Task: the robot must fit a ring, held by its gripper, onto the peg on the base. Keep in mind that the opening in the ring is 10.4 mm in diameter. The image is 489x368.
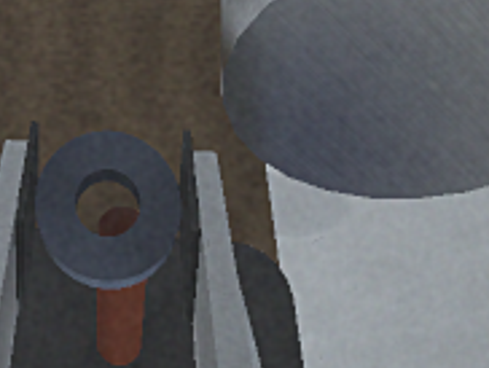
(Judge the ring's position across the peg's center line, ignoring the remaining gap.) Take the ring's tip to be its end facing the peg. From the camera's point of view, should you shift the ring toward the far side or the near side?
The far side
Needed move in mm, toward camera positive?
-1 mm
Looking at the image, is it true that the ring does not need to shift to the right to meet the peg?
No
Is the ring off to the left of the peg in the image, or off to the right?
It's off to the left.
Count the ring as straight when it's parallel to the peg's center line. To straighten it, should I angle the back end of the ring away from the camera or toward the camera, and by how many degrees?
Away from the camera, 19 degrees
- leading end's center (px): (107, 213)
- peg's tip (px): (123, 229)
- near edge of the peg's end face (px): (122, 253)
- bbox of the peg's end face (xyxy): [97, 206, 149, 253]
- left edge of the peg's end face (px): (97, 227)
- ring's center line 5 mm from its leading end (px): (107, 205)
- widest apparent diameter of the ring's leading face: 146 px
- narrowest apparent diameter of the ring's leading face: 139 px
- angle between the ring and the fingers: 57°
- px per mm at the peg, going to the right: 6.0
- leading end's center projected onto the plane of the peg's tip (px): (107, 232)
